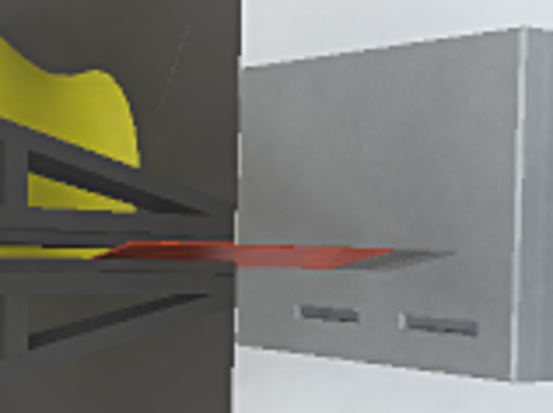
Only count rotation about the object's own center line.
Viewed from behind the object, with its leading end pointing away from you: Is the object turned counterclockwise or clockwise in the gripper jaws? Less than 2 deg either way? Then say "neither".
Counterclockwise

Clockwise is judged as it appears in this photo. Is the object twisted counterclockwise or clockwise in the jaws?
Counterclockwise
